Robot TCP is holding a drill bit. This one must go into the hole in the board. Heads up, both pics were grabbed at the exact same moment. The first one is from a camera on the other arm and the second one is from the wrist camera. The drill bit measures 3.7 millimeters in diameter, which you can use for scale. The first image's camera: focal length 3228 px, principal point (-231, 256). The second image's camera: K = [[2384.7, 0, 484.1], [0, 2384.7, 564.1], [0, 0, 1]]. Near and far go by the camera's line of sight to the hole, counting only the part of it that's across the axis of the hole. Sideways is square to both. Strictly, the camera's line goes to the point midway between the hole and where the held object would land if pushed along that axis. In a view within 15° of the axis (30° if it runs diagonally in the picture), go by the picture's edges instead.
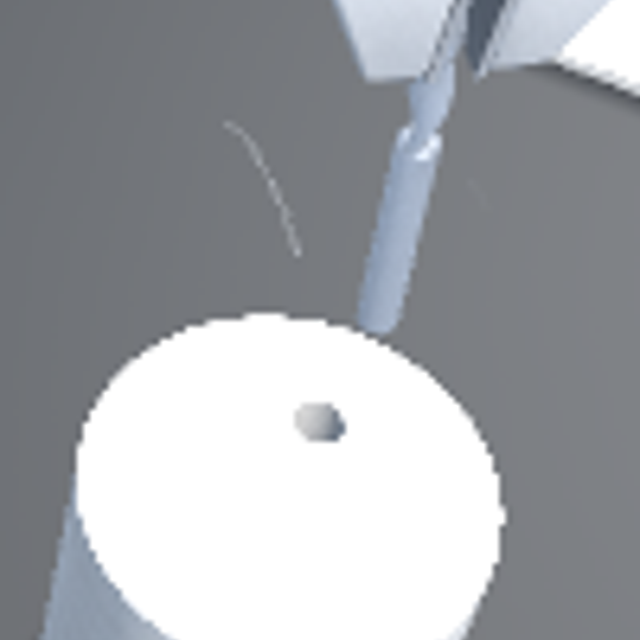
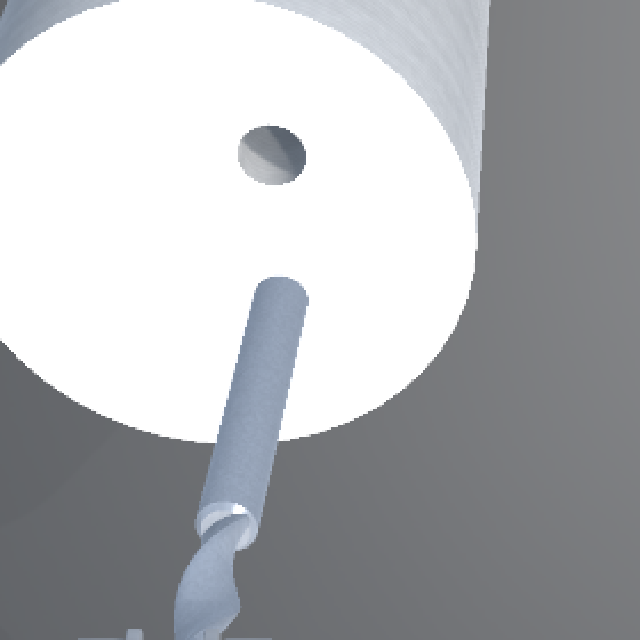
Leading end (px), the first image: (376, 320)
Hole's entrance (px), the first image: (318, 422)
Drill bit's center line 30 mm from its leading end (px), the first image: (427, 105)
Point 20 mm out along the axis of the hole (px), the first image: (356, 301)
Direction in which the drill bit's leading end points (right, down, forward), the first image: [0.01, 0.61, 0.79]
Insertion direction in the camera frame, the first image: [-0.03, 0.59, 0.81]
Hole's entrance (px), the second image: (271, 155)
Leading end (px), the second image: (281, 296)
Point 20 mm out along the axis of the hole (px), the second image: (243, 313)
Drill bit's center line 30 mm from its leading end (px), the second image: (214, 576)
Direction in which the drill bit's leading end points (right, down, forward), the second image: [0.06, -0.62, 0.78]
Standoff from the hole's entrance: 17.2 mm
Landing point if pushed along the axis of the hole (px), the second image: (303, 161)
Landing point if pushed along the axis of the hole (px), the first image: (343, 423)
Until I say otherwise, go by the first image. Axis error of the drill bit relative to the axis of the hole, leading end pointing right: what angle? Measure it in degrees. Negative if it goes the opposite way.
3
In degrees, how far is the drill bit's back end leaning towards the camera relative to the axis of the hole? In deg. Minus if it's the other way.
-1
